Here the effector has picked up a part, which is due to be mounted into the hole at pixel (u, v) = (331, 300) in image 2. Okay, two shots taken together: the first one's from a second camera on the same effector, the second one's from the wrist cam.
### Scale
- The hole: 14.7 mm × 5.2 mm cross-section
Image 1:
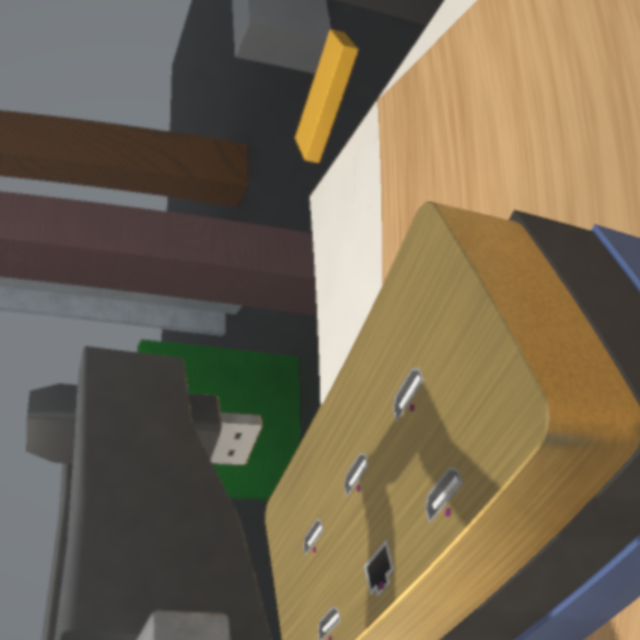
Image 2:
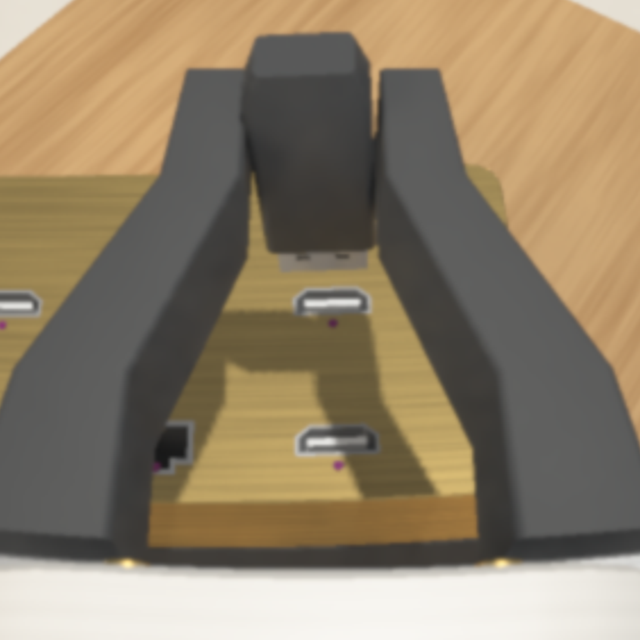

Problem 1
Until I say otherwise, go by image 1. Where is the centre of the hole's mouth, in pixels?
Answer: (406, 391)
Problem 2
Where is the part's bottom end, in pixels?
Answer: (252, 437)
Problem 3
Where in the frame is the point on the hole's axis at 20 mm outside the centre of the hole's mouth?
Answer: (336, 384)
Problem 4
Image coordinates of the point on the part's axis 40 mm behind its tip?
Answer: (67, 424)
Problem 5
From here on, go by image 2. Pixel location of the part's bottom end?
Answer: (324, 259)
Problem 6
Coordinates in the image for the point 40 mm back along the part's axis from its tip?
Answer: (308, 97)
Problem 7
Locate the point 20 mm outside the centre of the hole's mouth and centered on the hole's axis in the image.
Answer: (330, 248)
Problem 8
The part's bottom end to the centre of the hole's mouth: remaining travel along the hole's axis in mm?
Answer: 44 mm
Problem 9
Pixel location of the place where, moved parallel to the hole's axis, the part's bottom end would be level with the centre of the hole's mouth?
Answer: (327, 377)
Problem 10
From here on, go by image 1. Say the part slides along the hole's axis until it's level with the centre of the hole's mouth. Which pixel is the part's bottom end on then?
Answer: (423, 450)
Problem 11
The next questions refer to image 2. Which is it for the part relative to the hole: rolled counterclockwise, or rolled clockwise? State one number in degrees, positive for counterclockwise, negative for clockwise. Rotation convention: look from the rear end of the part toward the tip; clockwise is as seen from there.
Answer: -1
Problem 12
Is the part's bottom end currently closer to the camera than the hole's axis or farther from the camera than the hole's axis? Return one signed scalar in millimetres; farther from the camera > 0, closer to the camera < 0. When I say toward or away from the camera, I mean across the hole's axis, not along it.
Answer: -18
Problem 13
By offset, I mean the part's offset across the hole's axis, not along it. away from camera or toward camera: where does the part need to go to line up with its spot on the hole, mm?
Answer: away from camera, 18 mm
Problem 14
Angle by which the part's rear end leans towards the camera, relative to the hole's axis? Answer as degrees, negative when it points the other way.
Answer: 0
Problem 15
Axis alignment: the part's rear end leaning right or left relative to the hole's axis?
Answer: left
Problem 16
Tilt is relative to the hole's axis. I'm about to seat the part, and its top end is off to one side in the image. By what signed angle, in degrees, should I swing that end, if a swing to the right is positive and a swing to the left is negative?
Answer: 2°
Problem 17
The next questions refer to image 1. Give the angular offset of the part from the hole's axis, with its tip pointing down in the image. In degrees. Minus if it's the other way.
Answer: -1
